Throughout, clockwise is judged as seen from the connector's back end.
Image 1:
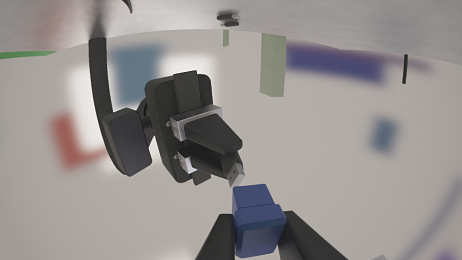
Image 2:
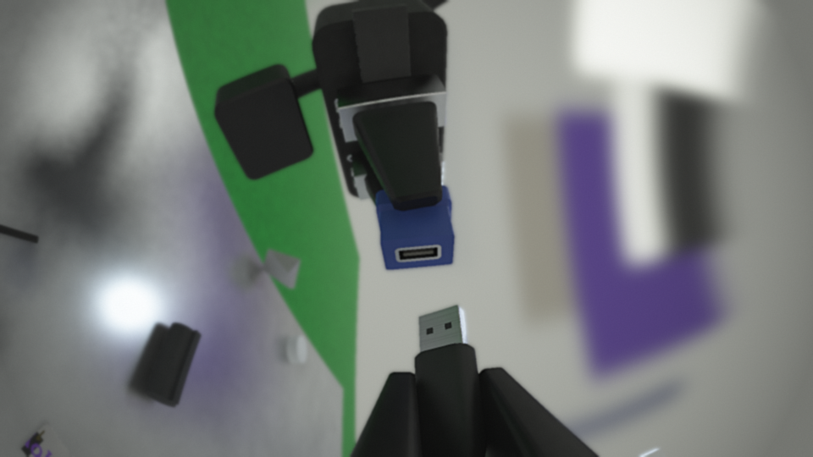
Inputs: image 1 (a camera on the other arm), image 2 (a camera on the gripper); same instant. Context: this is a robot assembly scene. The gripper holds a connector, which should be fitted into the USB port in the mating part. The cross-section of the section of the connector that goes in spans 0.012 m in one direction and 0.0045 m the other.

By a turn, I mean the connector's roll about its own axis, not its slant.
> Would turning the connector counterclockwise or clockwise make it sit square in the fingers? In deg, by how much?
Clockwise, 30.5 deg
